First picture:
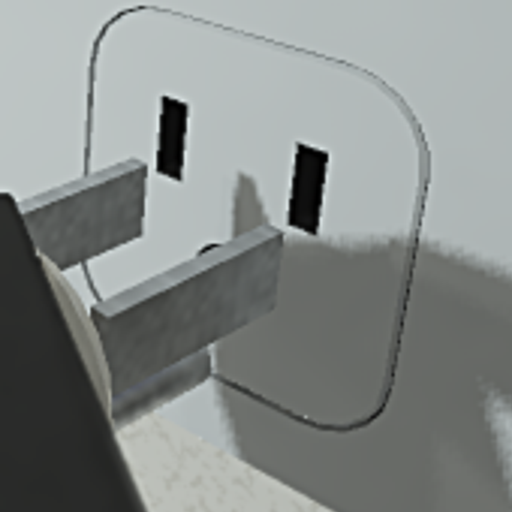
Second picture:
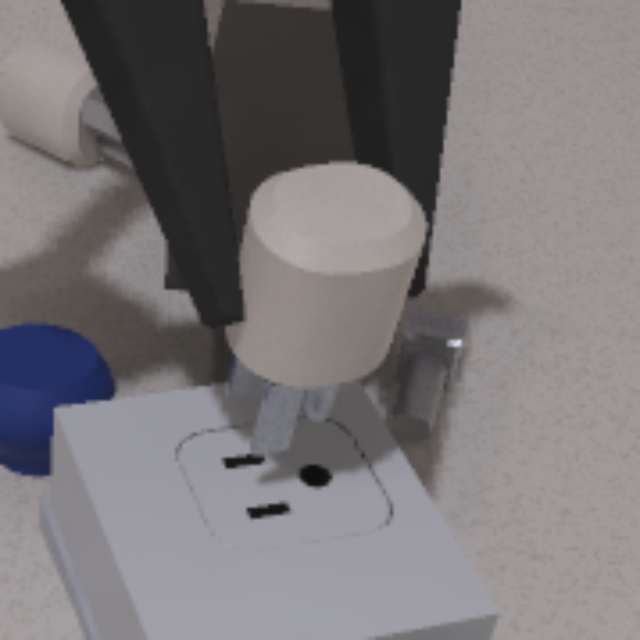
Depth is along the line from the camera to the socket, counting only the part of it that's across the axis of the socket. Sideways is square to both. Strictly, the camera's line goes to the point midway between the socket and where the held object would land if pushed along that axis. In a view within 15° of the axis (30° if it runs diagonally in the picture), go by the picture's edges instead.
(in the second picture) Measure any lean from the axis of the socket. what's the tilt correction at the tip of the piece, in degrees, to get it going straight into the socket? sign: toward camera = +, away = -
+8°
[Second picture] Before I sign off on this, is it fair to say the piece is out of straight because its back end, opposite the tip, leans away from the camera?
No
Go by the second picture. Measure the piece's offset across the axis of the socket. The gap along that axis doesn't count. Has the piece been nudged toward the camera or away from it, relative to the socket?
Away from it
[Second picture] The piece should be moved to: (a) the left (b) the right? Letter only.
b
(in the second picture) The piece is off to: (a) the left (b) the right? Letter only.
a
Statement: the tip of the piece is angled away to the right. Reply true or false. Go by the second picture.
false
